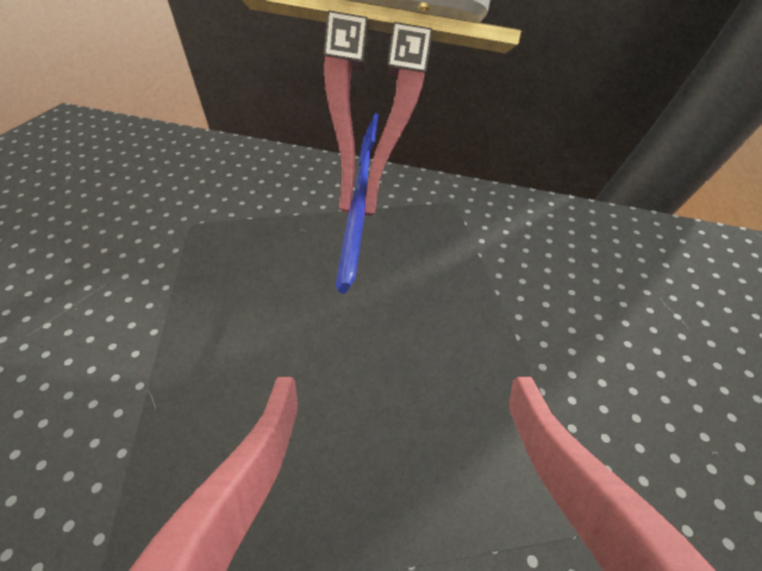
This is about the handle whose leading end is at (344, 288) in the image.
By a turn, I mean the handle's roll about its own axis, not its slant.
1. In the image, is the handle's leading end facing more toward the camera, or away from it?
toward
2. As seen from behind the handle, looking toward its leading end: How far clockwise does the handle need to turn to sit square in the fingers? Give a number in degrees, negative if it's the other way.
18.4
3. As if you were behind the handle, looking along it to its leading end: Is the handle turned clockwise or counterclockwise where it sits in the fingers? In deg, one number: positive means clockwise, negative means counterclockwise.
-18.4
